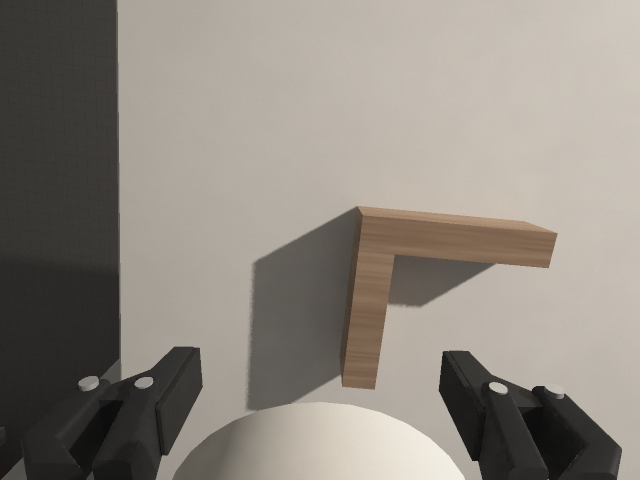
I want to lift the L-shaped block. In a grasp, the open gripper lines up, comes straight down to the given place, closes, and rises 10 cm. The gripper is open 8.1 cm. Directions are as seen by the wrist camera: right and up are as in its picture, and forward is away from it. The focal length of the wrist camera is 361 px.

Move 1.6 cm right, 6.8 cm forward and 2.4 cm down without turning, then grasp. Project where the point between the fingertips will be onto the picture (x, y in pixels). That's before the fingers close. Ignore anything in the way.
[351, 367]

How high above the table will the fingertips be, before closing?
1.9 cm

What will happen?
It's held firmly, and lifts cleanly.
